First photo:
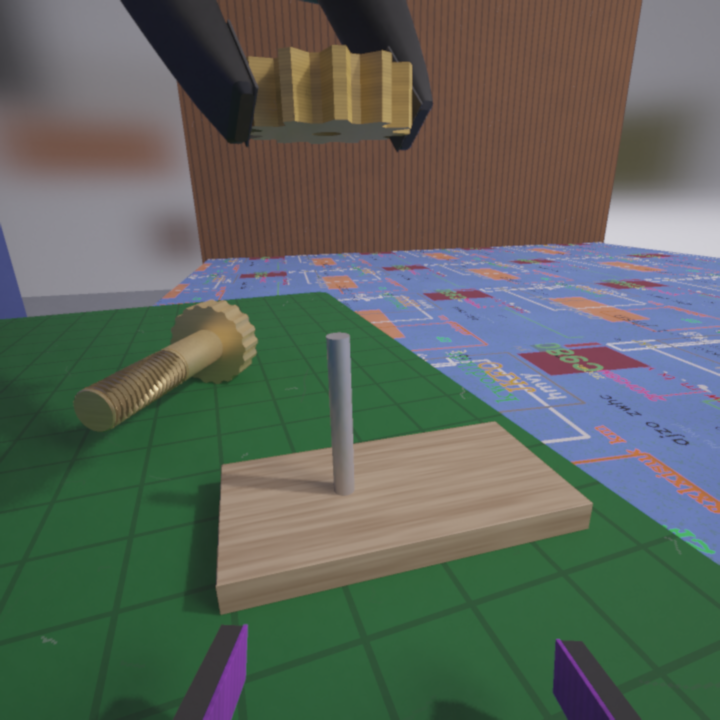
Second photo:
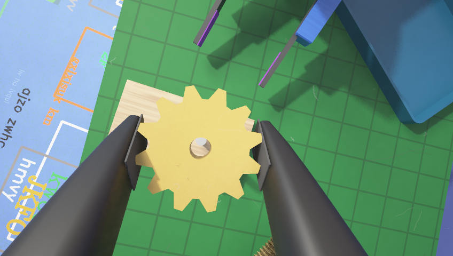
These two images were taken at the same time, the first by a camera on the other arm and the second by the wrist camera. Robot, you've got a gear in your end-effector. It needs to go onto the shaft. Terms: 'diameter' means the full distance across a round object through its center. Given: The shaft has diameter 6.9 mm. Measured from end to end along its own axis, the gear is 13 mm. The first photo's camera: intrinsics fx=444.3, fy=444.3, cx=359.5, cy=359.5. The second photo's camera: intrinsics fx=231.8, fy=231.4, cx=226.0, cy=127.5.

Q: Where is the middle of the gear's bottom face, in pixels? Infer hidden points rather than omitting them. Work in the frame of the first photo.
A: (327, 134)
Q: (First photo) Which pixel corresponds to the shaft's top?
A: (337, 336)
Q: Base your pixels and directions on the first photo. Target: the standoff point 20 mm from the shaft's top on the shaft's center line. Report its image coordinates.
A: (334, 267)
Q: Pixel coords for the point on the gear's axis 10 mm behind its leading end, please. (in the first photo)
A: (325, 89)
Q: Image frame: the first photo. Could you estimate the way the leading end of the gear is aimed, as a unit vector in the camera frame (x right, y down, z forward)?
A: [0.02, 0.94, 0.34]
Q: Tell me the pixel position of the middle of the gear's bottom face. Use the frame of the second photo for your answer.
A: (200, 146)
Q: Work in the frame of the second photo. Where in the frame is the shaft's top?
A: (201, 140)
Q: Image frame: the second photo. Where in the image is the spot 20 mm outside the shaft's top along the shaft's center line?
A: (201, 140)
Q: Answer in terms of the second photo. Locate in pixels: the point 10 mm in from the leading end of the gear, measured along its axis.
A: (200, 148)
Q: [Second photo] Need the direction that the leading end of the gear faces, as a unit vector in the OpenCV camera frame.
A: [-0.11, 0.03, 0.99]
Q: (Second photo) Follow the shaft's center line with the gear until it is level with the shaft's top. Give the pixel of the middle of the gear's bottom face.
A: (200, 142)
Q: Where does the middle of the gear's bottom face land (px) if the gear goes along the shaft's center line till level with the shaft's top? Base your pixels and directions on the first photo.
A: (335, 334)
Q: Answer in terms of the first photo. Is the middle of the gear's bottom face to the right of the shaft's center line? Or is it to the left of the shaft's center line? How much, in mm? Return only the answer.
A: Left, 0.6 mm
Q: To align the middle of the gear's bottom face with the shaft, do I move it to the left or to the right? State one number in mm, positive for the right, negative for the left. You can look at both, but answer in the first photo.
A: 0.6
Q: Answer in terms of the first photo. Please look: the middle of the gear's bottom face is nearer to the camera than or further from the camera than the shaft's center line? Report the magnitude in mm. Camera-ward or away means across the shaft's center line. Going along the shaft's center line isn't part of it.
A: Further, 1.3 mm
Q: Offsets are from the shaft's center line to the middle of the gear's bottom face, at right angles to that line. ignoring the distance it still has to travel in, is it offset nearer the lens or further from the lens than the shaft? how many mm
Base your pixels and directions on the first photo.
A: further from the lens, 1.3 mm
